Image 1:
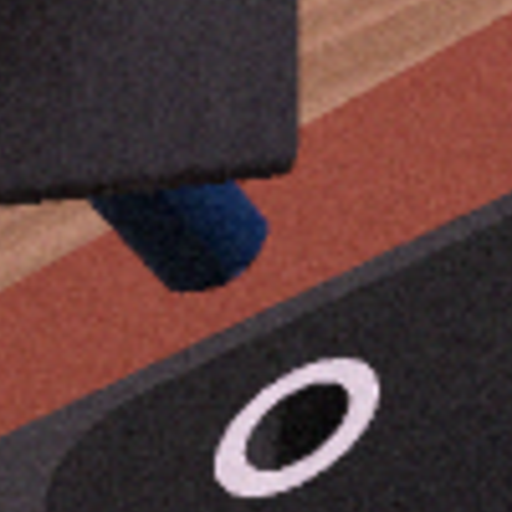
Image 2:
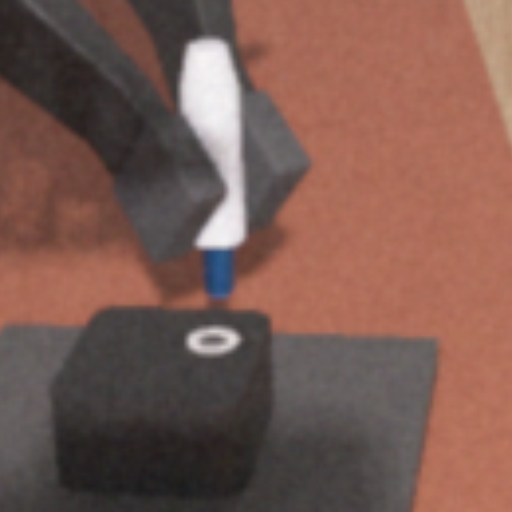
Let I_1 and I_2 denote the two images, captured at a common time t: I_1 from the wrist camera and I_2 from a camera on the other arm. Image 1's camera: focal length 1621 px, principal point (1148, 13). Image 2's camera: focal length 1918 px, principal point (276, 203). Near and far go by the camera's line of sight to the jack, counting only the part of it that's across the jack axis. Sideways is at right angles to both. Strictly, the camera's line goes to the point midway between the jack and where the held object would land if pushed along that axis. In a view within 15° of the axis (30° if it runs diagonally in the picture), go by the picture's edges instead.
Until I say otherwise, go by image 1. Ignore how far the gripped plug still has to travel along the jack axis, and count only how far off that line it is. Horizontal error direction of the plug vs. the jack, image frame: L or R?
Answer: R
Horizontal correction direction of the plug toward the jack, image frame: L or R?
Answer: L
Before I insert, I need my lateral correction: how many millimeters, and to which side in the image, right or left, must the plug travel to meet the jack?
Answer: 2.5 mm, left
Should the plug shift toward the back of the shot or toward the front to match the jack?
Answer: Toward the front
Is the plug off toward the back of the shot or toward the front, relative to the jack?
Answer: Toward the back
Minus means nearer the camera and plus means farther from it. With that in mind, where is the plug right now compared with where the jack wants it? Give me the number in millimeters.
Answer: +1.4 mm
